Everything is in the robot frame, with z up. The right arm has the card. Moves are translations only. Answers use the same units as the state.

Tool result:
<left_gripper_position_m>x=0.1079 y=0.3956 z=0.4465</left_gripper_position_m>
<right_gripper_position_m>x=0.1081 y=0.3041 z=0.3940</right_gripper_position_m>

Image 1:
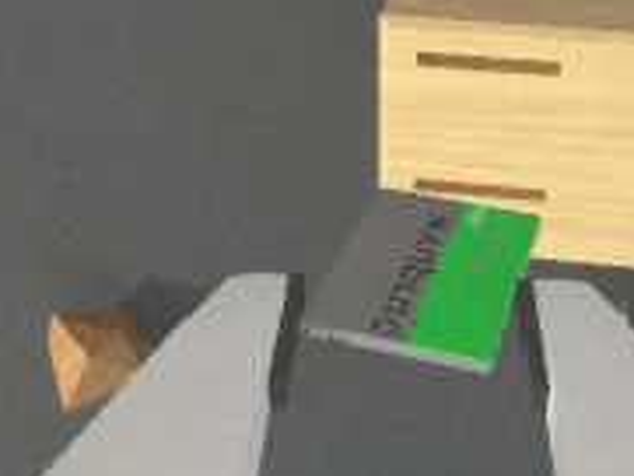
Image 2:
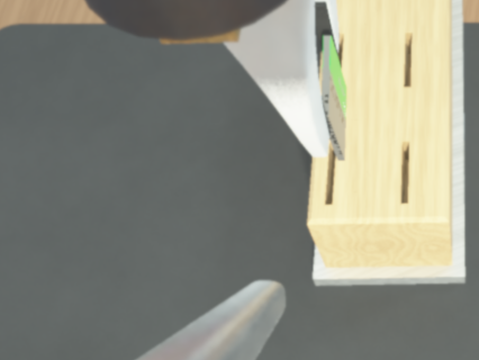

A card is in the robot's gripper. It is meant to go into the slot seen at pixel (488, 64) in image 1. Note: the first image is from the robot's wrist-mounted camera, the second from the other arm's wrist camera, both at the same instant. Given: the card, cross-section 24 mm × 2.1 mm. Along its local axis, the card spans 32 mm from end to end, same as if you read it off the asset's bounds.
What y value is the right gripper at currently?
0.3041

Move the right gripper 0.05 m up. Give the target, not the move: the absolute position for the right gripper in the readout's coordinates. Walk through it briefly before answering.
Now at x=0.1081 y=0.3041 z=0.3940
Move by x=0.0000 y=0.0000 z=0.0500
x: 0.1081 + 0.0000 = 0.1081
y: 0.3041 + 0.0000 = 0.3041
z: 0.3940 + 0.0500 = 0.4440
=> x=0.1081 y=0.3041 z=0.4440
